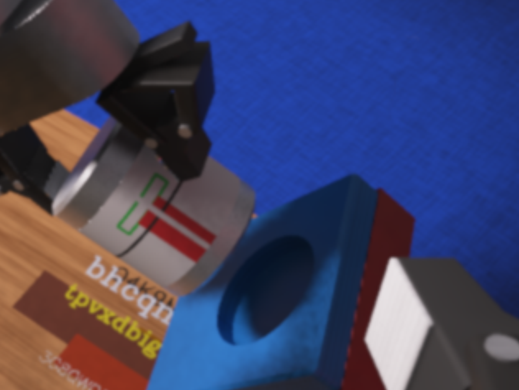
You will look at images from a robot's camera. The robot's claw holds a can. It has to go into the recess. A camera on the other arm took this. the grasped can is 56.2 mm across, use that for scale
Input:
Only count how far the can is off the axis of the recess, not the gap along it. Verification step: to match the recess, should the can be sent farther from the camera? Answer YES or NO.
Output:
YES
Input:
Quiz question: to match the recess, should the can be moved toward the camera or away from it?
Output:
Away from it
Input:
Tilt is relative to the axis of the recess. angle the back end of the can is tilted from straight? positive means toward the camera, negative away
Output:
-9°
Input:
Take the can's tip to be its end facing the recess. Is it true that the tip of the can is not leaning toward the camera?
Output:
No
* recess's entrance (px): (262, 289)
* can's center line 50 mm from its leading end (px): (119, 176)
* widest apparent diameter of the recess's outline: 130 px
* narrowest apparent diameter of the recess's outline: 69 px
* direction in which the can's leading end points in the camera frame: [0.82, 0.54, 0.18]
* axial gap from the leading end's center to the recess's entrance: 37.2 mm
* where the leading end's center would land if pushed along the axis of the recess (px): (275, 289)
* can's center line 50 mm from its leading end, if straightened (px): (125, 175)
